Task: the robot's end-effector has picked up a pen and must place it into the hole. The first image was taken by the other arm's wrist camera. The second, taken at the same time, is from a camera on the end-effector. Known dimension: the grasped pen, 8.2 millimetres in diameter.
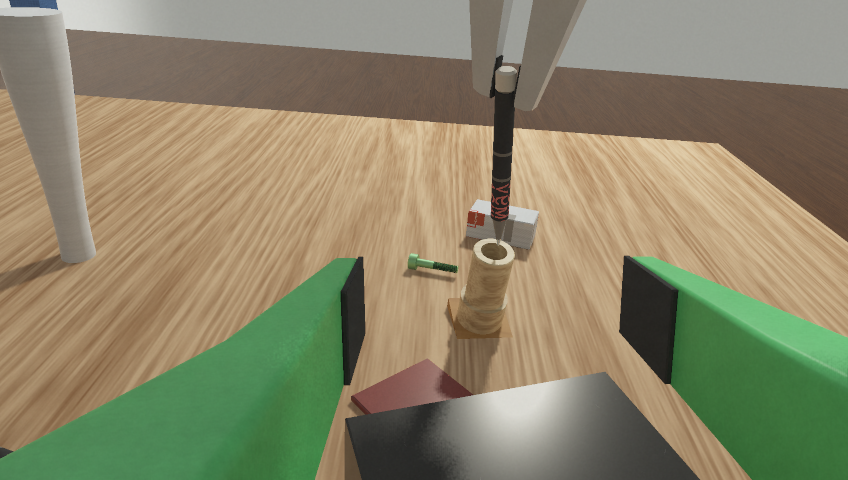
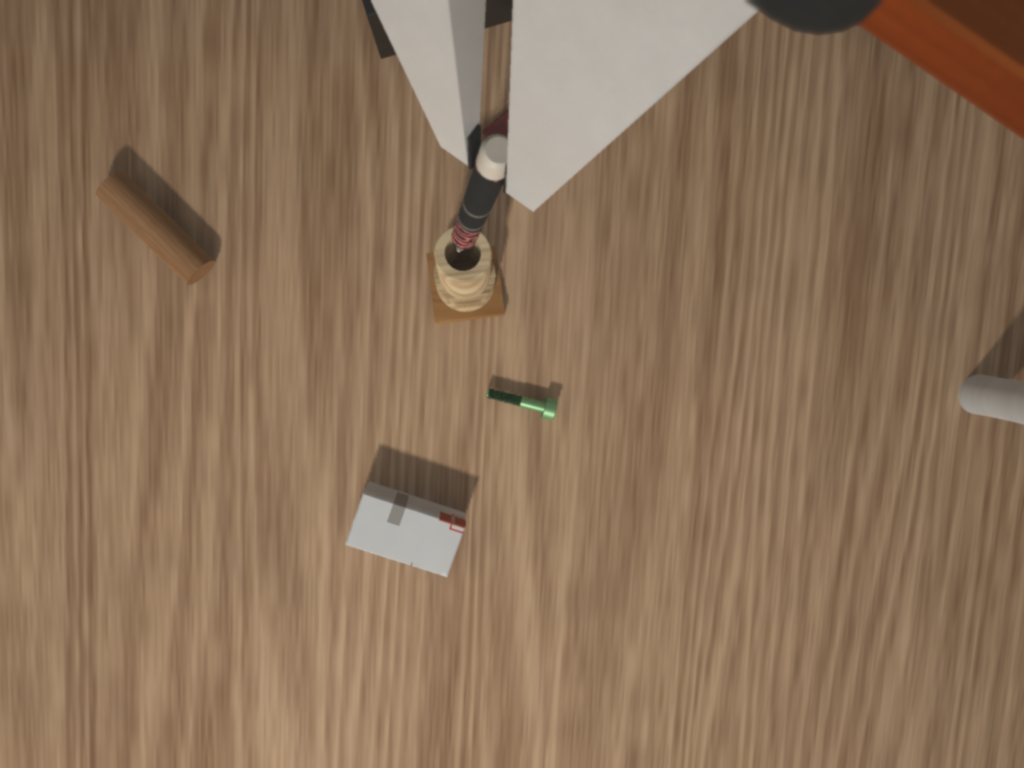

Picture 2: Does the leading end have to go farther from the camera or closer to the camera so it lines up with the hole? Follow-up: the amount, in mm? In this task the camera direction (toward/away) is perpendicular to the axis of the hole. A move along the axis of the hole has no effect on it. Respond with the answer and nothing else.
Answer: 0.1 mm farther
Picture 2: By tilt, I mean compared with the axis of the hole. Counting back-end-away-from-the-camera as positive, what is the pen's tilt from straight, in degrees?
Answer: -2 degrees
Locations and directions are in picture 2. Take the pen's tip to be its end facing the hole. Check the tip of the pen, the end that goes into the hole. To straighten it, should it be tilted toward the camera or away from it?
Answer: Toward the camera
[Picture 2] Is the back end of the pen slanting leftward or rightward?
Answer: It slants rightward.
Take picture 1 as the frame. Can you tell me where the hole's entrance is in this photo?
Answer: [494, 251]
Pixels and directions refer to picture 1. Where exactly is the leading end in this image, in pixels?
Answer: [498, 245]
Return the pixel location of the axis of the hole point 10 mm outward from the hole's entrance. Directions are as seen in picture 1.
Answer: [497, 235]
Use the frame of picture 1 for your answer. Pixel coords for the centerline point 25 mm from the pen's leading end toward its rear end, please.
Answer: [500, 201]
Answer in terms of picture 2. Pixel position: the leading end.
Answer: [458, 250]
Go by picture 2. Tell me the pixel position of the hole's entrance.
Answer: [462, 253]
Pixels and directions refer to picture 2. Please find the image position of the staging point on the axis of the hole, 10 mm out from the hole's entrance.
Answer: [462, 245]
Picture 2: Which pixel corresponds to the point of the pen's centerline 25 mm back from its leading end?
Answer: [466, 229]
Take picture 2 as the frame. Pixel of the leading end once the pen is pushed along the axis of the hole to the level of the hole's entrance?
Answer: [458, 253]
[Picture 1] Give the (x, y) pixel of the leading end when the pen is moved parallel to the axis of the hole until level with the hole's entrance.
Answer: [496, 251]
